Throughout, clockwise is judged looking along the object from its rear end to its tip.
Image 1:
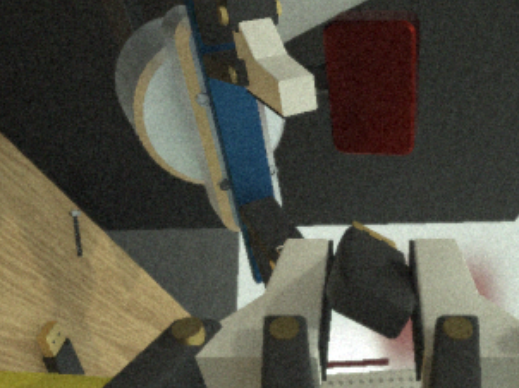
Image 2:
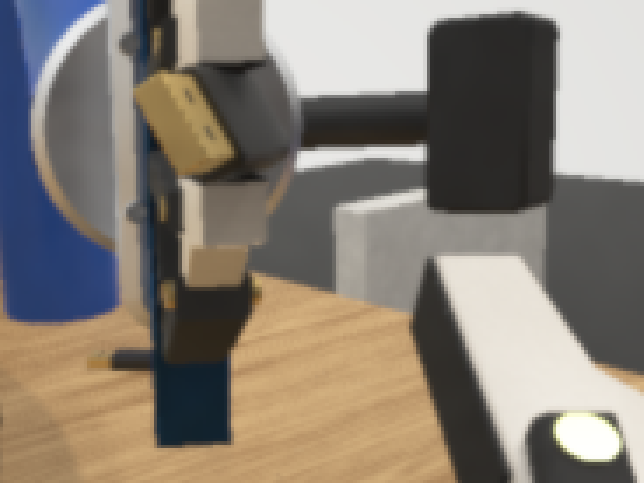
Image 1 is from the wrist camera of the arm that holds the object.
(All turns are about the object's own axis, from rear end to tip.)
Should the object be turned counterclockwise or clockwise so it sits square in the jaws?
counterclockwise
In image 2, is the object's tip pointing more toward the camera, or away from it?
toward
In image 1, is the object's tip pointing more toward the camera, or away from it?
away
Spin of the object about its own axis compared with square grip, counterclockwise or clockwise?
clockwise
